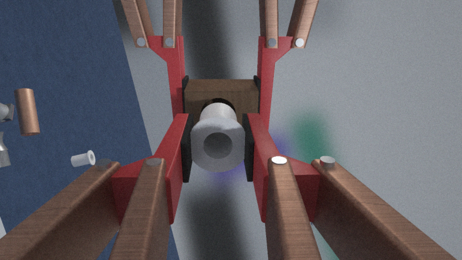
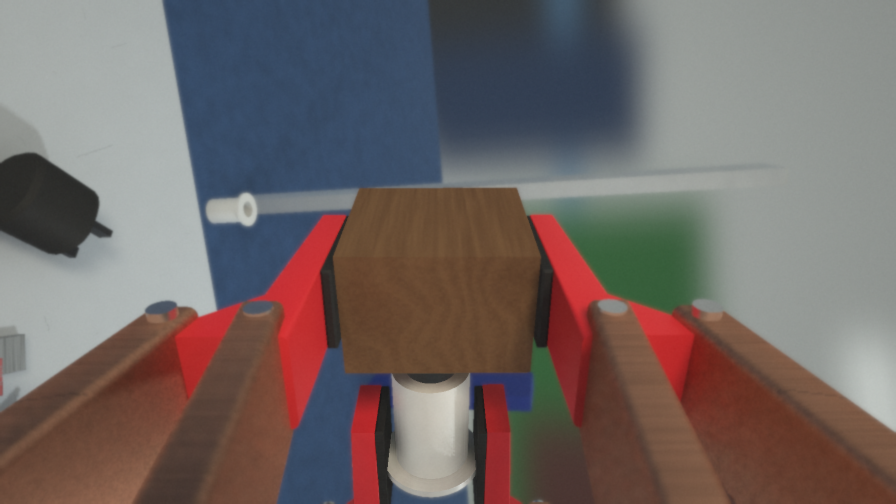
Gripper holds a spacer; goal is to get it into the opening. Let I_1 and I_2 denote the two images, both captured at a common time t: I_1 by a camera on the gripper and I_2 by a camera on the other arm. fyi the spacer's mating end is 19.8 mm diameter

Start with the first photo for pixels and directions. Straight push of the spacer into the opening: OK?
Yes. It's lined up and straight, so slide it straight in.
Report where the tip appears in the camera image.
(218, 120)
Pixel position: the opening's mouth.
(218, 115)
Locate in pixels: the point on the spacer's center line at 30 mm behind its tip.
(218, 144)
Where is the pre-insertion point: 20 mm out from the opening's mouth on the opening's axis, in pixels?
(218, 128)
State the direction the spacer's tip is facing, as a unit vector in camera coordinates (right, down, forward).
[-0.04, -0.39, 0.92]
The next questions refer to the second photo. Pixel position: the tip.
(430, 366)
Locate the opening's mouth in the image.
(430, 338)
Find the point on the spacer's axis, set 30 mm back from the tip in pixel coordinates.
(432, 453)
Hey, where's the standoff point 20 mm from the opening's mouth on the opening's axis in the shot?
(431, 401)
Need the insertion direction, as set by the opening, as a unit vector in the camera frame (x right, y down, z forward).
[0.00, -0.89, -0.45]
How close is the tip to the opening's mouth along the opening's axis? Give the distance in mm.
8.4 mm
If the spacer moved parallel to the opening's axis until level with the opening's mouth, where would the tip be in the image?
(430, 338)
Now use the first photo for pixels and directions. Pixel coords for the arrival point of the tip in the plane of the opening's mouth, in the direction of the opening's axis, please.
(218, 115)
